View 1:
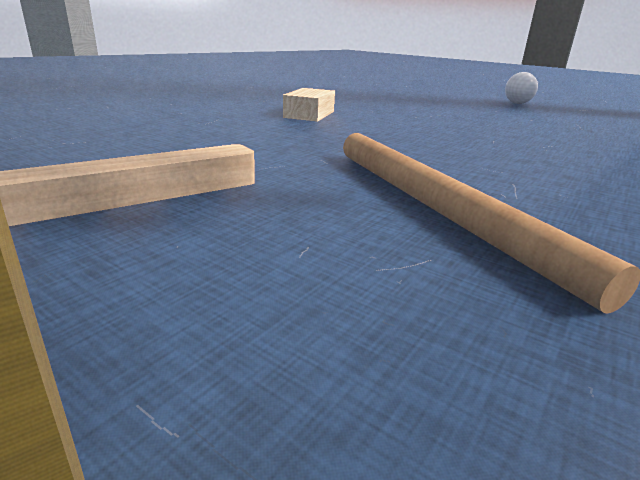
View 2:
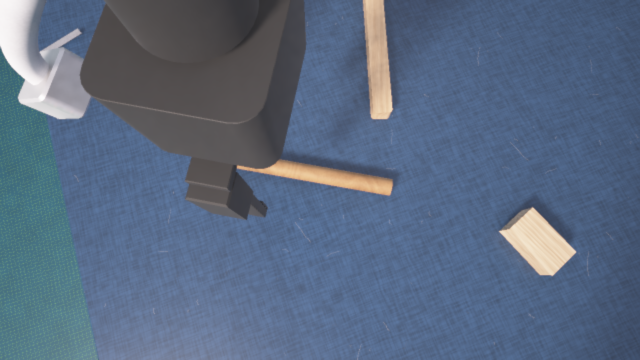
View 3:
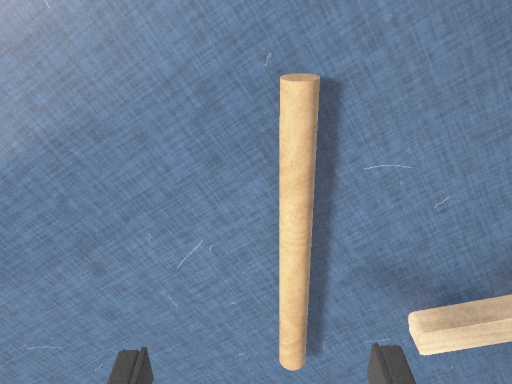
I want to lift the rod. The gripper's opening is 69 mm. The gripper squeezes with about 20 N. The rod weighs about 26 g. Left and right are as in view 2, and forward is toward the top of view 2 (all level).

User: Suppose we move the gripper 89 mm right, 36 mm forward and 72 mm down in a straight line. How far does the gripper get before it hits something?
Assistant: All the way
